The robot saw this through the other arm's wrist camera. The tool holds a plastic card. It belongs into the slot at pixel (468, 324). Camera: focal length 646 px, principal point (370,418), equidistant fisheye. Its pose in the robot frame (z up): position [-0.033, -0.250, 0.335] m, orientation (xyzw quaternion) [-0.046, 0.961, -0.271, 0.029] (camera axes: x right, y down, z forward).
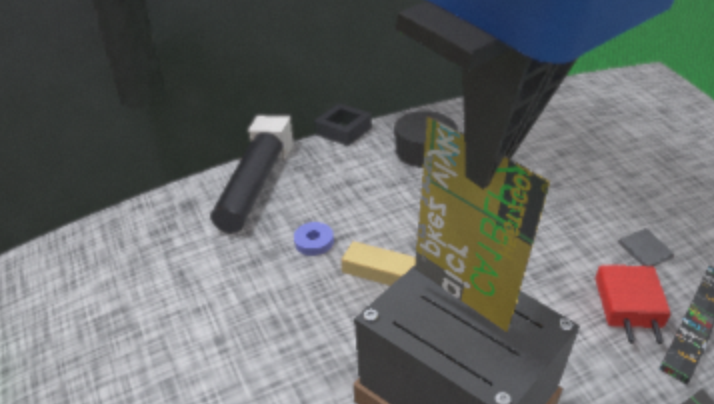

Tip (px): (460,299)
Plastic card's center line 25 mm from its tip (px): (466,261)
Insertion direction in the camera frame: [0.03, 0.52, 0.85]
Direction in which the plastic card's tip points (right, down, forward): [-0.01, 0.50, 0.87]
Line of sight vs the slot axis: 40°
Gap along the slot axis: 8.5 mm
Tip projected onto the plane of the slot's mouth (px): (458,311)
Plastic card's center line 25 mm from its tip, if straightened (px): (464,260)

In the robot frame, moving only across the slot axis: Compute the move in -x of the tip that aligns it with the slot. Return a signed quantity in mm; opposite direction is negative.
4.8

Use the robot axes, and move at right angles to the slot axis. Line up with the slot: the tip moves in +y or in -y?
+y

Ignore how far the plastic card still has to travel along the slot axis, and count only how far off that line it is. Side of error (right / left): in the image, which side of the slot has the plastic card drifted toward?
Left

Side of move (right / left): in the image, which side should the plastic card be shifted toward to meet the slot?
Right

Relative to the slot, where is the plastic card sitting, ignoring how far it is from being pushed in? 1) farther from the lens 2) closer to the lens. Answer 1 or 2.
1

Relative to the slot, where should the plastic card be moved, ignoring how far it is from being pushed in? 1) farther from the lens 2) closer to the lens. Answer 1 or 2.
2

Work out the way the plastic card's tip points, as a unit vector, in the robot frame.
[0.04, -0.03, -1.00]

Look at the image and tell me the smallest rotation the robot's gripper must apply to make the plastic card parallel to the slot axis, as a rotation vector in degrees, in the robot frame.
[2, 2, 0]

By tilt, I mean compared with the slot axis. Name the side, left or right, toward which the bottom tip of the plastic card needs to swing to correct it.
right

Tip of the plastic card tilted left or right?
Left

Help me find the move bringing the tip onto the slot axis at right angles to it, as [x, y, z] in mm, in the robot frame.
[-4.8, 7.3, 0.0]

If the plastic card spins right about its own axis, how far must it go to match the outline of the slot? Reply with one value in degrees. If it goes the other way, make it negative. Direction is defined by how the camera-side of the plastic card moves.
3

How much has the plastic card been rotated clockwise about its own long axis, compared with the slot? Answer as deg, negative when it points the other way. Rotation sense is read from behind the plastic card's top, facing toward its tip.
3
